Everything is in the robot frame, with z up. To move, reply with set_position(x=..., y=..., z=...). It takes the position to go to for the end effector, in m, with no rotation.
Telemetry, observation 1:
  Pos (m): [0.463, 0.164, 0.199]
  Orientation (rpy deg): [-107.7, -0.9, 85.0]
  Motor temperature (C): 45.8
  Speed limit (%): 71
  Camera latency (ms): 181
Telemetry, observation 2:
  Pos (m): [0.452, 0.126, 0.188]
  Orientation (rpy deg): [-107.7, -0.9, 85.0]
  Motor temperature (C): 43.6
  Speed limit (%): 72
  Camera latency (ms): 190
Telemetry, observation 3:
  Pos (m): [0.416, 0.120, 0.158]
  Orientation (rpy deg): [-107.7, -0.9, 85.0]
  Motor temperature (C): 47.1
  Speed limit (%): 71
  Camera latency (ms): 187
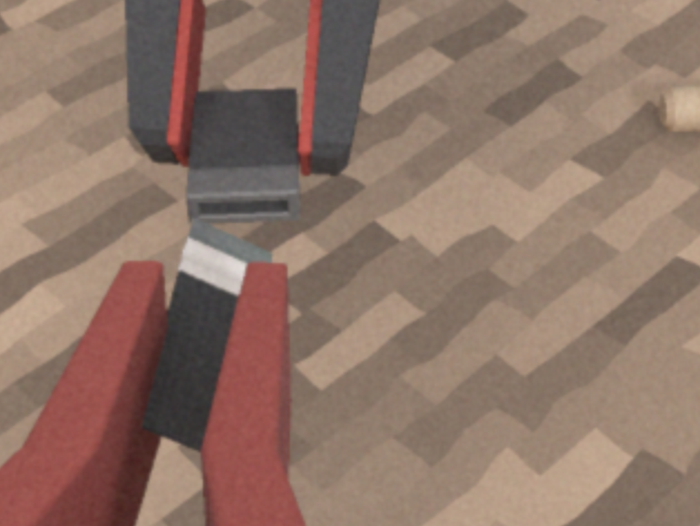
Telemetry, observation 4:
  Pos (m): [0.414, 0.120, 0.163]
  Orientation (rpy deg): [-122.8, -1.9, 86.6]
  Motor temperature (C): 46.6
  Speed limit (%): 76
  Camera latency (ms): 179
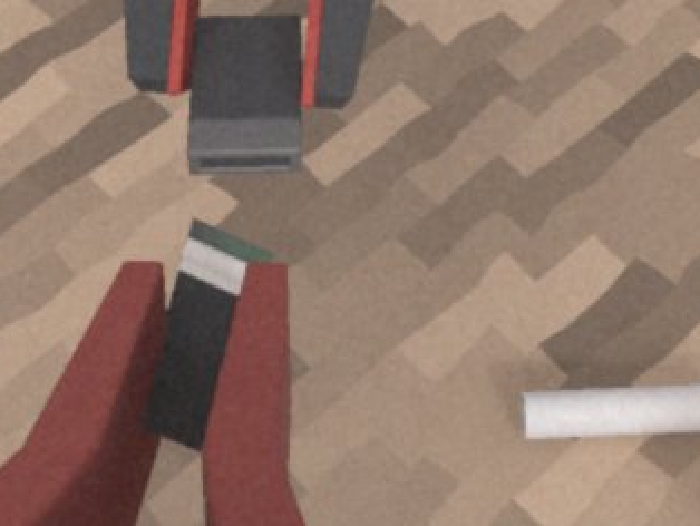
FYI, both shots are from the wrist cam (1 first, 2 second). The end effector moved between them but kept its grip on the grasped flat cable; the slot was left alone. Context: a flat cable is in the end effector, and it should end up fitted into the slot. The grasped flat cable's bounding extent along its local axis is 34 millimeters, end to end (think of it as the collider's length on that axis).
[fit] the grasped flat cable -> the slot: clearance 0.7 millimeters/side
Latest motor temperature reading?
46.6 C
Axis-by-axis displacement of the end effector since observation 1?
[-0.049, -0.044, -0.036]
